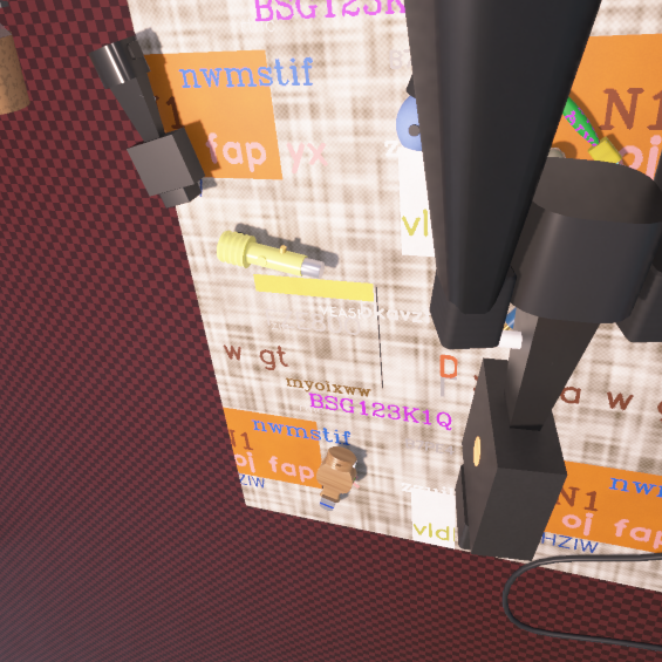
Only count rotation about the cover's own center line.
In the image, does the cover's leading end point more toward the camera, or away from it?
away
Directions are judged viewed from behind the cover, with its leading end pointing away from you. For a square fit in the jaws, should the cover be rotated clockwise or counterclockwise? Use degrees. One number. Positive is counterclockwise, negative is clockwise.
11.3
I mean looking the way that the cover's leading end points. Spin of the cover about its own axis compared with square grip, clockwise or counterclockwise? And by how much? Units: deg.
11.3° clockwise
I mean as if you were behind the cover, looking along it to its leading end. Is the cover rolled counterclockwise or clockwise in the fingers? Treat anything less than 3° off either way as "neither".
clockwise
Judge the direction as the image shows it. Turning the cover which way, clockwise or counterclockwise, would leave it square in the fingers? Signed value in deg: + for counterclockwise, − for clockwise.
11.3
